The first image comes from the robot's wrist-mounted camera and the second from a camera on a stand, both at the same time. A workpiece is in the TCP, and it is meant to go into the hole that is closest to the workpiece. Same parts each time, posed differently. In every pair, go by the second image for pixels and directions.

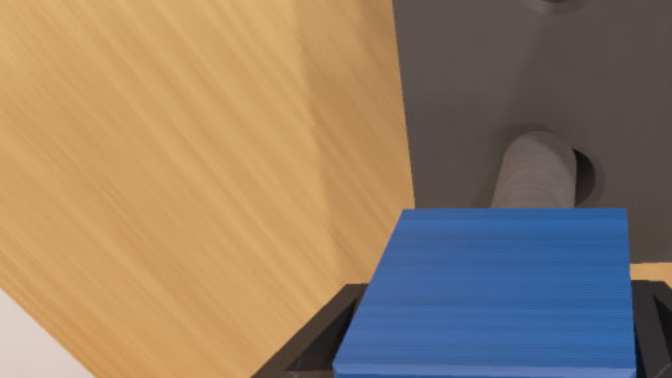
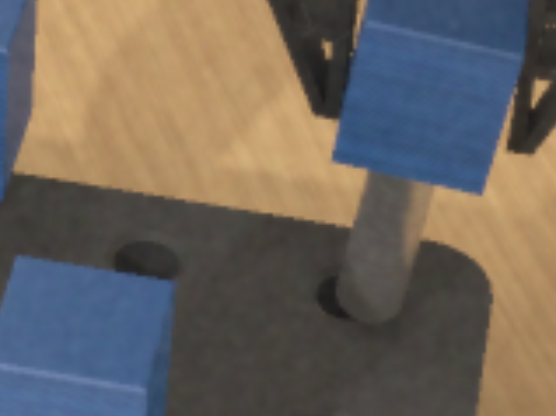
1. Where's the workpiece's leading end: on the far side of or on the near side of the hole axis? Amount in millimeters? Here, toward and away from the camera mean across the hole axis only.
Near side, 5.5 mm
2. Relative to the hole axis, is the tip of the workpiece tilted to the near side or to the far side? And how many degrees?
Far side, 8°
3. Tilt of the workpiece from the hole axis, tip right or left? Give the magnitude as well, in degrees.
Left, 5°
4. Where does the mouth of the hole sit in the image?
(350, 291)
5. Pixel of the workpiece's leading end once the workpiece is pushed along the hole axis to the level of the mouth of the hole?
(365, 318)
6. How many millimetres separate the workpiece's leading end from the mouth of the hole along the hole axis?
3.6 mm

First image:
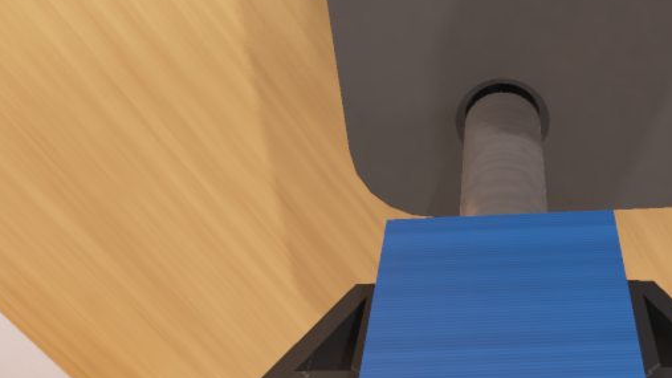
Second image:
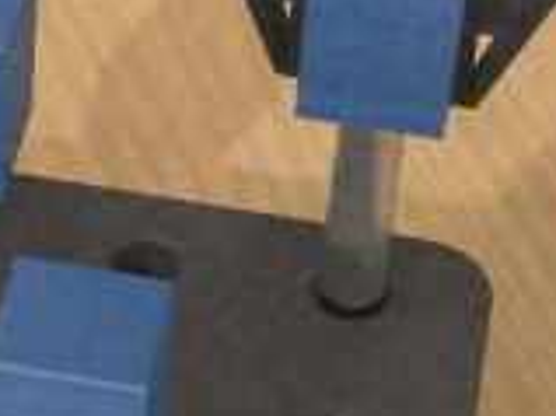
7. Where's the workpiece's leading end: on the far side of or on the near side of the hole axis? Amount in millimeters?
0.0 mm
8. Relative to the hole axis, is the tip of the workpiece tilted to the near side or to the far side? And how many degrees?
0°
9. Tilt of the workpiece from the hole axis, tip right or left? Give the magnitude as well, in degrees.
0°
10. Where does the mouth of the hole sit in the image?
(350, 291)
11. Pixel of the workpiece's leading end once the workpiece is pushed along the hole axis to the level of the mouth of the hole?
(350, 291)
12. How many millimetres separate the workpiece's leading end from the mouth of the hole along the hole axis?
0.1 mm
